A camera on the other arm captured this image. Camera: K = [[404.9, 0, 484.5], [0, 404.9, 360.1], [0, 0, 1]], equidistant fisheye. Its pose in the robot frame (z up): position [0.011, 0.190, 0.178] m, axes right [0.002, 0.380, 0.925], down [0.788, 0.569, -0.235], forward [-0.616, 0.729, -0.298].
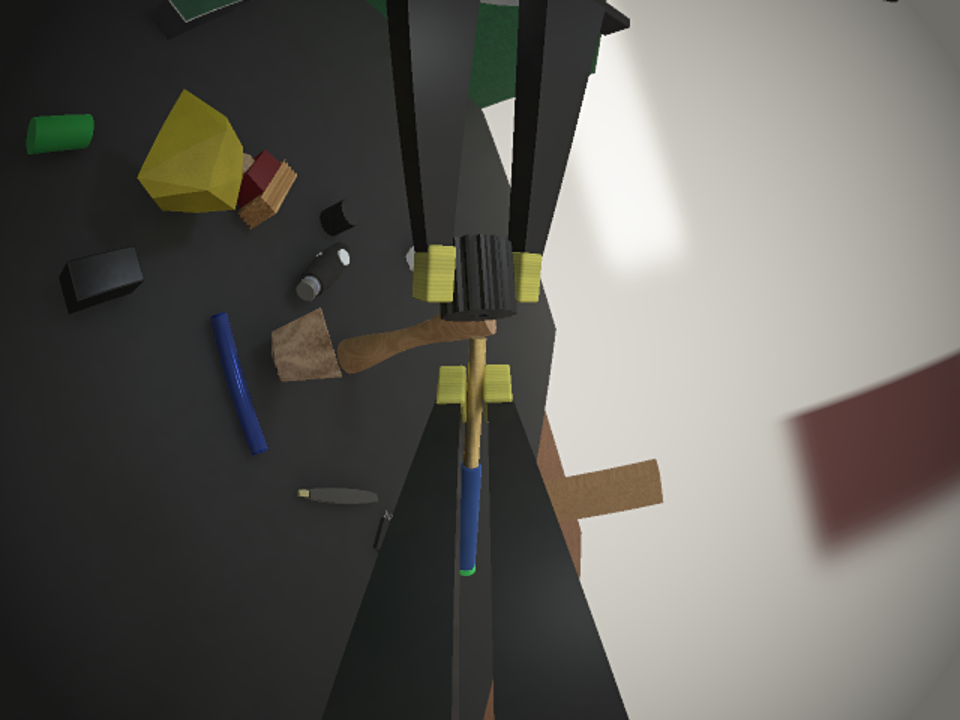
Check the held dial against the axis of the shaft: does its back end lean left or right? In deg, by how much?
7 degrees left
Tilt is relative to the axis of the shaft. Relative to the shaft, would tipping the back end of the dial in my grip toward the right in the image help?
Yes
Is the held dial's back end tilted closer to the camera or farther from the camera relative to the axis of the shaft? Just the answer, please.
farther
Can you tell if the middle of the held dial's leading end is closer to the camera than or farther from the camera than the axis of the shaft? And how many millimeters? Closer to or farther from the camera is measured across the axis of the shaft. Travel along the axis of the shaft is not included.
Can't tell exactly from this view: probably between 7.0 mm closer and 4.0 mm farther. I'd look again from closer, or from another side.
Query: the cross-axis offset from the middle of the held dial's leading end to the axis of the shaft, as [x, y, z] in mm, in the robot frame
[1.0, -0.7, 0.4]
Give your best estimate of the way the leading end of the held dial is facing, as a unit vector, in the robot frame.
[0.81, 0.56, -0.16]
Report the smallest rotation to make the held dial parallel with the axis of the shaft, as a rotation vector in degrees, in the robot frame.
[-5, 11, 13]
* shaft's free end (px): (478, 337)
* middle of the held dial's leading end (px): (479, 315)
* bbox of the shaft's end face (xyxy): [469, 336, 486, 339]
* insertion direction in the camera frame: [-0.06, 0.97, 0.24]
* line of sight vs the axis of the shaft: 79 degrees
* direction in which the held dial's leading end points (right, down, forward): [0.07, 1.00, -0.04]
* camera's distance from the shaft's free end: 12.3 cm
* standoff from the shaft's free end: 6.5 mm
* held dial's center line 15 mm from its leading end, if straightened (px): (482, 266)
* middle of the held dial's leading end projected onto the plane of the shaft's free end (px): (477, 336)
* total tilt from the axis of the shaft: 18 degrees
